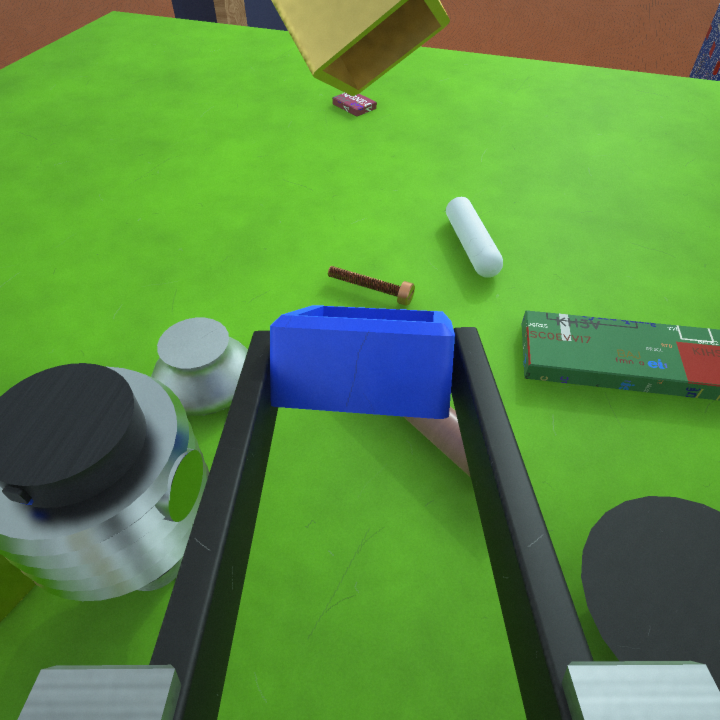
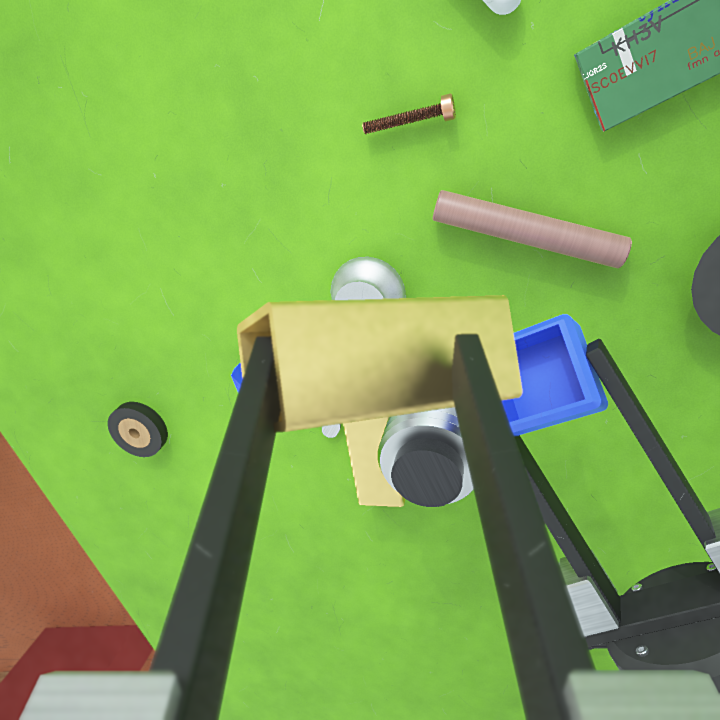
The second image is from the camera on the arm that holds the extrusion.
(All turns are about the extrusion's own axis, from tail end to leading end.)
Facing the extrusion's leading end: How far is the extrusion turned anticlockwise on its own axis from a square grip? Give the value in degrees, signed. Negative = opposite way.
-15

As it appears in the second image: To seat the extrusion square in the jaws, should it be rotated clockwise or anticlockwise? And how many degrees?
15 degrees clockwise

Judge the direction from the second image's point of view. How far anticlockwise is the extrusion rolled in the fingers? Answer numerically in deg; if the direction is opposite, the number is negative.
15

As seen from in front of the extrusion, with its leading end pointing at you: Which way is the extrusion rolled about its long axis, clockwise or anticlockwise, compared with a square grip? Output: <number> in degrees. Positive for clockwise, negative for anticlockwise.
15
